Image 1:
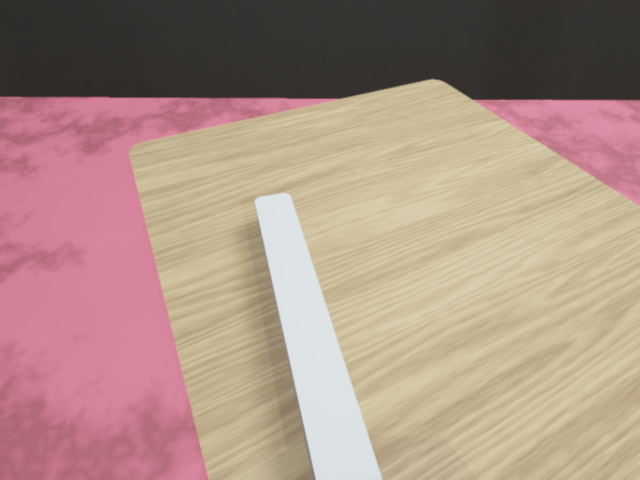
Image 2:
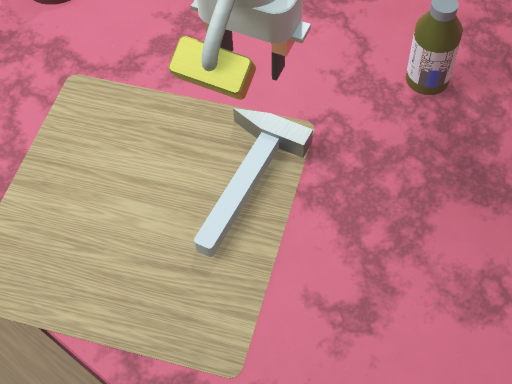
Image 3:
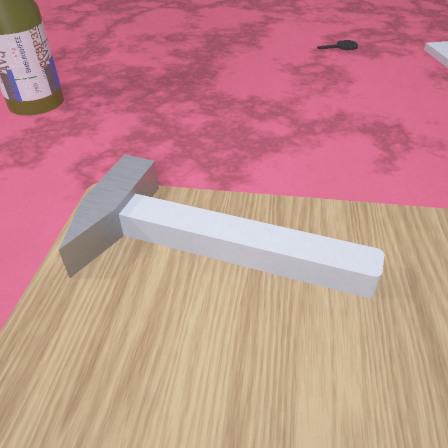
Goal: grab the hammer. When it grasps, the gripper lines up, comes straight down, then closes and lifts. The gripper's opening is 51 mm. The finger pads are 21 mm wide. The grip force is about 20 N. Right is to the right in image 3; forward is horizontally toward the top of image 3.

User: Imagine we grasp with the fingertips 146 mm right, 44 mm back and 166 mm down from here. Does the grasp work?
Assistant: No
